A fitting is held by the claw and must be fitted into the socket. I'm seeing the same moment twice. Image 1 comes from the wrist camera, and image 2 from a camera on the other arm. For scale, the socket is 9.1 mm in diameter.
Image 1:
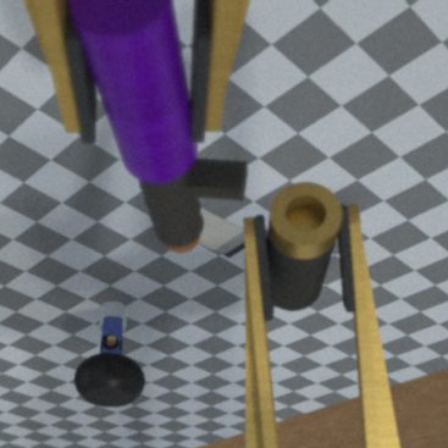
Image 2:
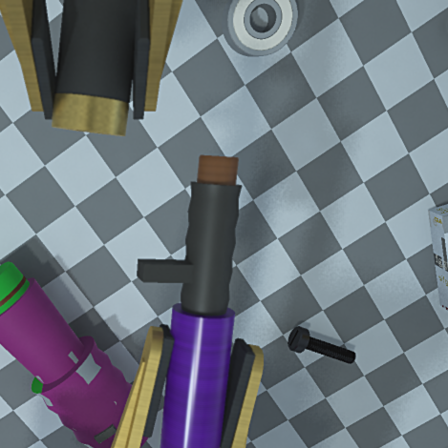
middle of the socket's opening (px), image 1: (305, 213)
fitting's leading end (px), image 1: (182, 237)
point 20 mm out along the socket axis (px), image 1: (315, 162)
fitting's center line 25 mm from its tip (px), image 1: (166, 176)
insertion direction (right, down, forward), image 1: [0.08, 0.31, 0.95]
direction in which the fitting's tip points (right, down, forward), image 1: [0.14, 0.31, 0.94]
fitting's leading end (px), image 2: (219, 156)
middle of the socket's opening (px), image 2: (88, 131)
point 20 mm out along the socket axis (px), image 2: (78, 222)
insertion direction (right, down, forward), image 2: [0.12, -0.97, -0.23]
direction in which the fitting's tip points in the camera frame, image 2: [0.06, -0.97, -0.23]
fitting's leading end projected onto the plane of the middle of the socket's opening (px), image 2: (220, 147)
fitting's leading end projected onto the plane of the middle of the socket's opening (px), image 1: (182, 240)
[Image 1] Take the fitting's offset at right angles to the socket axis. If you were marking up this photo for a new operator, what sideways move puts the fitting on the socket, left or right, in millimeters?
Right, 28 mm
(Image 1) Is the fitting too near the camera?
Yes
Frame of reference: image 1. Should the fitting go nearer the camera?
No
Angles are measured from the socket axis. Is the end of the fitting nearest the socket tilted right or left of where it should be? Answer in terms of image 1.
right
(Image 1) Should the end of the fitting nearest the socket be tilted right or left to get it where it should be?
left
